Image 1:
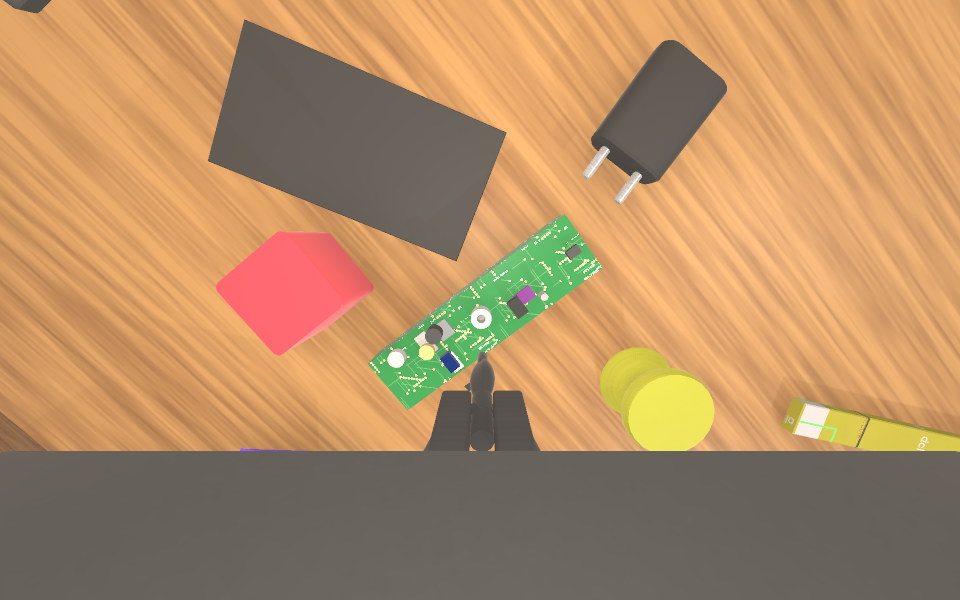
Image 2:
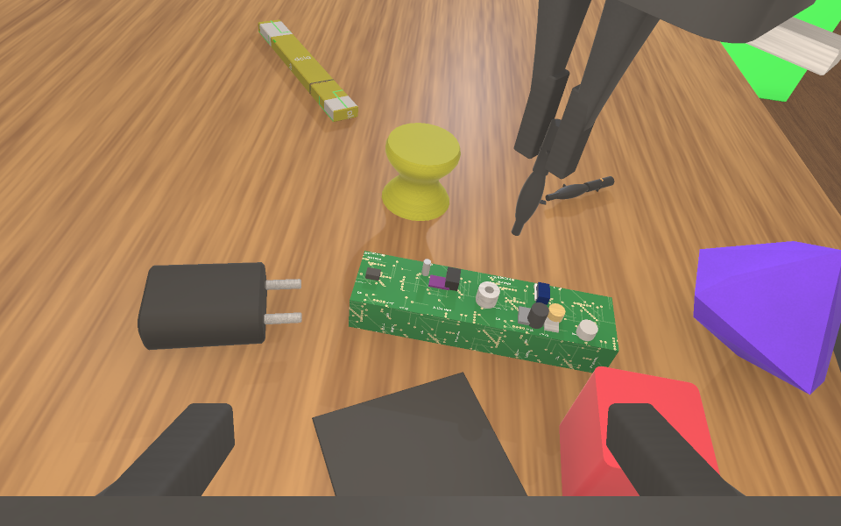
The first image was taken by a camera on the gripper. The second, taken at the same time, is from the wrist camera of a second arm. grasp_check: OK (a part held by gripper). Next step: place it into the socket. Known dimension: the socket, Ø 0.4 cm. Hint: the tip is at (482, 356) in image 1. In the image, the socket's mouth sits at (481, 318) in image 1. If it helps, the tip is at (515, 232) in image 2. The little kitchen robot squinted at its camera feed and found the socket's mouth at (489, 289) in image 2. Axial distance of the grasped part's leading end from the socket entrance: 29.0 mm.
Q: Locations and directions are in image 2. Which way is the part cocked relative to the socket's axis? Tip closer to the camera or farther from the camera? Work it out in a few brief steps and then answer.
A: If it were straight, the part would be seen about 49° from end-on
It's seen about 54° from end-on
Its back end leans 54 - 49 = 5° farther from the camera, so its tip points closer to the camera
=> closer
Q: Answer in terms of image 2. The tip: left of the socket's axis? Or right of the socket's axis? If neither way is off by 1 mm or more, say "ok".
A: right
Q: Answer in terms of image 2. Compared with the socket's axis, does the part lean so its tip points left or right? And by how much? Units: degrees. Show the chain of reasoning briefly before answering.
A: Tip at (515, 232)
30 mm back along its center line: (540, 170)
If it were straight, that would be at (536, 172)
The difference has a component of 3.7 px right
At about 2.79 px/mm, that's 3.7 / 2.79 = 1.3 mm
Its back end leans asin(1.3 / 30) = 2° that way, so its tip points left
=> 2 degrees left
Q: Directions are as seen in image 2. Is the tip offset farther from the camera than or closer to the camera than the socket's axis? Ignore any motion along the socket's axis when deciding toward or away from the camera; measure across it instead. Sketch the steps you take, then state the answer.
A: Image 2: tip at (515, 232), socket at (489, 289)
Image 1: tip at (482, 356), socket at (481, 318)
Let g be the gap along the axis, d the offset away from image 2's camera, and s the offset to the right in image 2
s ≈ 2.8 mm
In image 2 it looks 24.8 mm out along the axis: 0.68 g + 0.73 d - 0.01 s = 24.8
In image 1 it looks 13.8 mm out along the axis: 0.23 g + 0.87 d + 0.45 s = 13.8
Solving: g = 29.4 mm, d = 6.6 mm
=> farther
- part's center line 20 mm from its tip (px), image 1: (482, 382)
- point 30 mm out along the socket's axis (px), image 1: (481, 337)
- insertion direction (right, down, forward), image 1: [0.00, -0.17, 0.98]
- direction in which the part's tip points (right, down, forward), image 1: [0.00, -0.26, 0.97]
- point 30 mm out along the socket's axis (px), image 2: (505, 239)
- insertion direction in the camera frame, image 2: [-0.12, 0.68, 0.72]
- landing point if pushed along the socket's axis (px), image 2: (499, 280)
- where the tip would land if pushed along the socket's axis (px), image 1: (482, 335)
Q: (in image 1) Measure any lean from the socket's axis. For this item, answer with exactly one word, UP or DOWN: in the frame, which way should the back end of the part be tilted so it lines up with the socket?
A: UP
